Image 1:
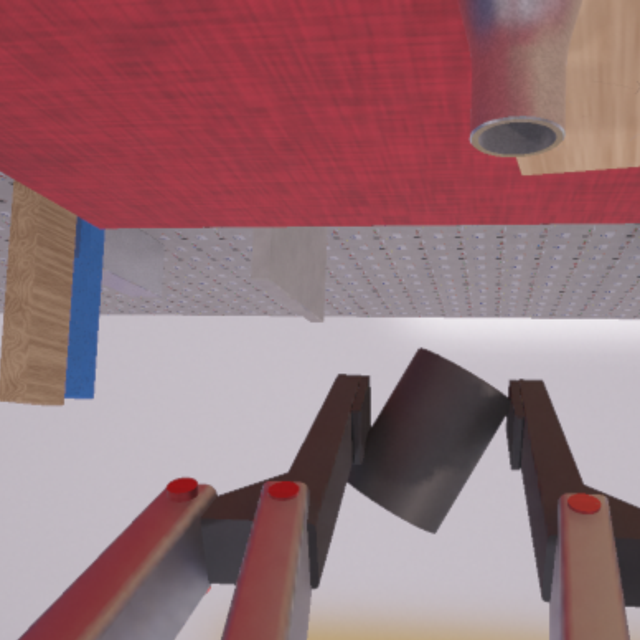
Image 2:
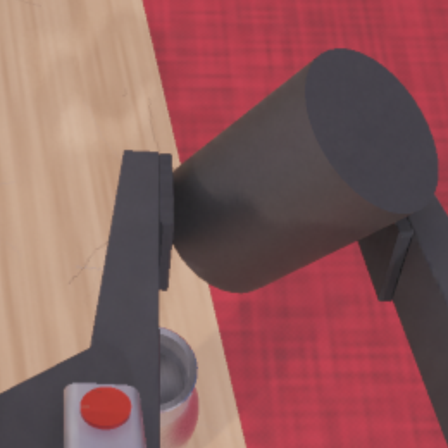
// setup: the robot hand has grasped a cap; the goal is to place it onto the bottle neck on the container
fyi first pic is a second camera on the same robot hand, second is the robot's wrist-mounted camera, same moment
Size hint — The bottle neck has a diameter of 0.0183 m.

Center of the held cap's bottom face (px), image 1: x=465, y=375
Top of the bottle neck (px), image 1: x=516, y=139
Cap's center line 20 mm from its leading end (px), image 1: x=415, y=459
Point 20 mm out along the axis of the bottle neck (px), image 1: x=514, y=240
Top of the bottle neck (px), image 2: x=152, y=368
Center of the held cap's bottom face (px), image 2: x=223, y=224
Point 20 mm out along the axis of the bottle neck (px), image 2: x=158, y=337
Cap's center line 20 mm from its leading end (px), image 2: x=314, y=166
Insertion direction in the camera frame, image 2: [-0.03, 0.41, 0.91]
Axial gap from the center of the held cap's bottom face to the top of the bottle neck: 45.2 mm
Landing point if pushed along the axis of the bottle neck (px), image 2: x=194, y=322
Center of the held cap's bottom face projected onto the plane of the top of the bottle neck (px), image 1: x=472, y=160
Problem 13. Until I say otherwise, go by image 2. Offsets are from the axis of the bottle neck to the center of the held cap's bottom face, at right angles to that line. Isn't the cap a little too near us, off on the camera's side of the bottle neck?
No
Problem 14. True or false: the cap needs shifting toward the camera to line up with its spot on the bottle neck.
True
